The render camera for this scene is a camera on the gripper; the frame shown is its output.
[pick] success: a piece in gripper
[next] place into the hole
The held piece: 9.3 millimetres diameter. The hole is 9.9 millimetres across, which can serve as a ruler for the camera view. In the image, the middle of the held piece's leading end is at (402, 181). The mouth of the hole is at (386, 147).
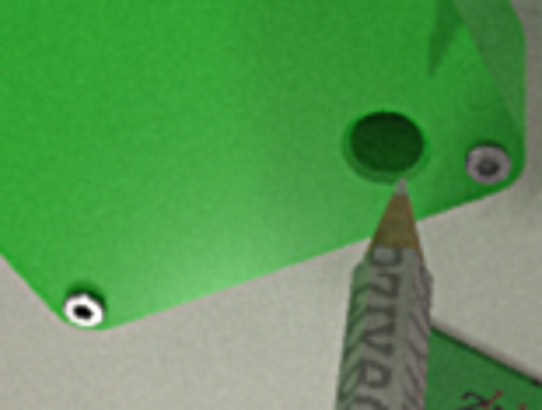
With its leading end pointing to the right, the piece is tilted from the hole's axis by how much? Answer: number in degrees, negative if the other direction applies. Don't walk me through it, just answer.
0

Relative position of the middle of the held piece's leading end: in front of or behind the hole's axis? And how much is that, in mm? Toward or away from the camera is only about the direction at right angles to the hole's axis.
1 mm in front

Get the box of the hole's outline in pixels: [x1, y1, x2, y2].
[348, 115, 423, 178]

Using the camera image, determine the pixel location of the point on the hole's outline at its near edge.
(389, 116)

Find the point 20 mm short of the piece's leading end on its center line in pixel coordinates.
(391, 284)

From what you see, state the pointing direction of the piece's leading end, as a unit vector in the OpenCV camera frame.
[0.00, -0.71, 0.71]

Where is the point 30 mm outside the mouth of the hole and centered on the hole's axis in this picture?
(366, 299)

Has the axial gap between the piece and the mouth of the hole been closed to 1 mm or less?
No

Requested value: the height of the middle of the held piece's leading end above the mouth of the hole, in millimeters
8

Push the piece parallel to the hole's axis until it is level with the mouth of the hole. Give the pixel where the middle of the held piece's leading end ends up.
(406, 142)

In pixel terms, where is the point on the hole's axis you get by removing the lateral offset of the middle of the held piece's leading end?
(381, 186)

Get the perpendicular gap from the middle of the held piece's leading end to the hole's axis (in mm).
3
